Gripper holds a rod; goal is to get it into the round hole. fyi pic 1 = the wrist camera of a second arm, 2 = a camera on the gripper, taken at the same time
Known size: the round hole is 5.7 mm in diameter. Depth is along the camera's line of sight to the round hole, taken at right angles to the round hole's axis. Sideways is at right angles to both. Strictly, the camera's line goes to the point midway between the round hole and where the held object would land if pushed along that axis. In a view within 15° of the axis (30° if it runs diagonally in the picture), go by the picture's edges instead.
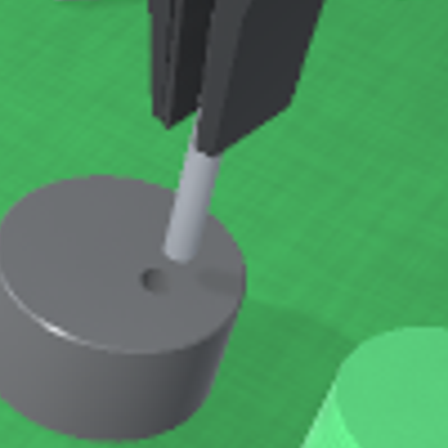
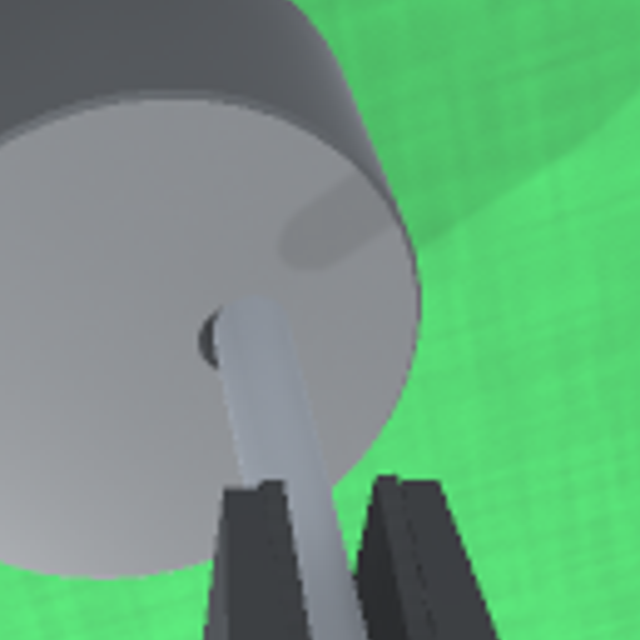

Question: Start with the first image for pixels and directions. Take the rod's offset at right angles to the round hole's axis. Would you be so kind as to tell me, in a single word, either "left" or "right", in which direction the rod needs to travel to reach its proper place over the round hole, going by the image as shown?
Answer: left

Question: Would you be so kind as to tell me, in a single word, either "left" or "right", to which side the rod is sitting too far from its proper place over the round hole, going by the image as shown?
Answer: right

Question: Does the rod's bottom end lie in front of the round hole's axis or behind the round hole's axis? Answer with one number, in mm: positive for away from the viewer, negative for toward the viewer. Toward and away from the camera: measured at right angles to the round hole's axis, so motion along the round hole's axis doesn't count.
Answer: 3.3

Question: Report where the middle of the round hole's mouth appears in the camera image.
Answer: x=157, y=281

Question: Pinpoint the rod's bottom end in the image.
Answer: x=179, y=252

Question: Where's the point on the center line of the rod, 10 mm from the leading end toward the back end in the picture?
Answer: x=192, y=203

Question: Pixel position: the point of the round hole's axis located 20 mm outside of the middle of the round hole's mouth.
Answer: x=186, y=186

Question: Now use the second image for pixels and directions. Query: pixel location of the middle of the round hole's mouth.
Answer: x=237, y=337

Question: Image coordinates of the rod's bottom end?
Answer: x=249, y=325

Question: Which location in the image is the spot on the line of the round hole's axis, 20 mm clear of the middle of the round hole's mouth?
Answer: x=290, y=515

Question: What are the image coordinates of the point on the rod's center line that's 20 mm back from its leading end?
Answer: x=292, y=513

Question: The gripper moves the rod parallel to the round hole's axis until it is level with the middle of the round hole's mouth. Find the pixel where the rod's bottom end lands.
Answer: x=239, y=291

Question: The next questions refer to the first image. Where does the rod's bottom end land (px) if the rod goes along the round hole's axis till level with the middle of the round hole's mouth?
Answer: x=174, y=271

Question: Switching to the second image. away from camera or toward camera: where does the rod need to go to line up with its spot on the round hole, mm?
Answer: away from camera, 3.7 mm

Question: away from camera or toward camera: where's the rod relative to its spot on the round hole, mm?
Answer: toward camera, 3.7 mm

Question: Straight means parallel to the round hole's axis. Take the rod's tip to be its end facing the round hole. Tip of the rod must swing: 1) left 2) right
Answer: 1

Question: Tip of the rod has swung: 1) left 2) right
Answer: 2
